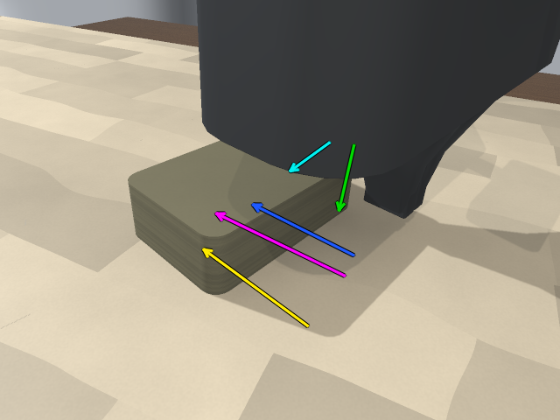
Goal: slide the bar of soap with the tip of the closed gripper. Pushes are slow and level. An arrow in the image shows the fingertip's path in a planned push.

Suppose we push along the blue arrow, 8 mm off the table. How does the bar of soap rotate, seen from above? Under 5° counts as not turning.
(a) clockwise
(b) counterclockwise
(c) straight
c
